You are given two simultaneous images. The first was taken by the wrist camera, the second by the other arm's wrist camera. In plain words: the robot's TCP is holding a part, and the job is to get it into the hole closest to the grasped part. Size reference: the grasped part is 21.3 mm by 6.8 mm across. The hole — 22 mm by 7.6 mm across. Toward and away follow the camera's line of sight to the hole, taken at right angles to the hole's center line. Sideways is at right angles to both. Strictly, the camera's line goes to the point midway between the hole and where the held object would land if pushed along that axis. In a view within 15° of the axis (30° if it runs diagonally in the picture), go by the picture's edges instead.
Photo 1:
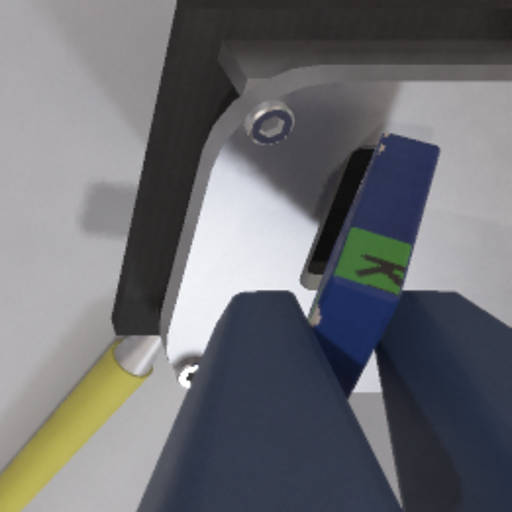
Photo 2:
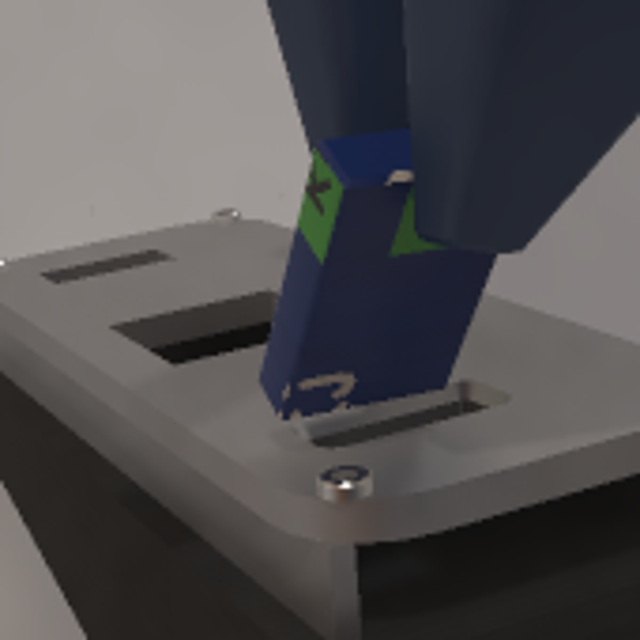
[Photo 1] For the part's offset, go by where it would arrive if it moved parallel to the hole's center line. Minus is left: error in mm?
3.7 mm
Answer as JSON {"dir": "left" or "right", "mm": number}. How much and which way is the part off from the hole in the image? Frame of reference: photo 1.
{"dir": "right", "mm": 3.7}
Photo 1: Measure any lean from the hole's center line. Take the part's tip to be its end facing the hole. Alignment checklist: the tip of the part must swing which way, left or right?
left
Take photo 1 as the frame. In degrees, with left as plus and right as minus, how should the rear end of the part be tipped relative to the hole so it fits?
-25°
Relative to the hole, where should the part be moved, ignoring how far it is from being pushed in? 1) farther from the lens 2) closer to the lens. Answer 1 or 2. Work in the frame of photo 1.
1
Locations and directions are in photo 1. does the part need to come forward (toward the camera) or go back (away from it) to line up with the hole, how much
back, 5.8 mm
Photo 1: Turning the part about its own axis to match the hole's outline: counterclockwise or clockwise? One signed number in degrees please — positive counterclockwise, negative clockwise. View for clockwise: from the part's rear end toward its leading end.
0
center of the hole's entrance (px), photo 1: [359, 222]
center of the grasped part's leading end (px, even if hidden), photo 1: [382, 203]
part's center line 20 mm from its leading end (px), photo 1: [352, 295]
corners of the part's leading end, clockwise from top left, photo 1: [387, 134], [436, 147], [378, 266], [336, 252]
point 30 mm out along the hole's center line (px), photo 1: [466, 378]
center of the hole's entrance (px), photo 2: [402, 412]
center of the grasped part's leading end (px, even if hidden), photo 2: [352, 386]
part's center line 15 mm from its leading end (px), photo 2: [385, 282]
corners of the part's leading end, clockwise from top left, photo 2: [262, 383], [418, 354], [440, 389], [282, 420]
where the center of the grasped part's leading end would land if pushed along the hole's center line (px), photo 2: [355, 429]
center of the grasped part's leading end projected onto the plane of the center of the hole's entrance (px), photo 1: [367, 182]
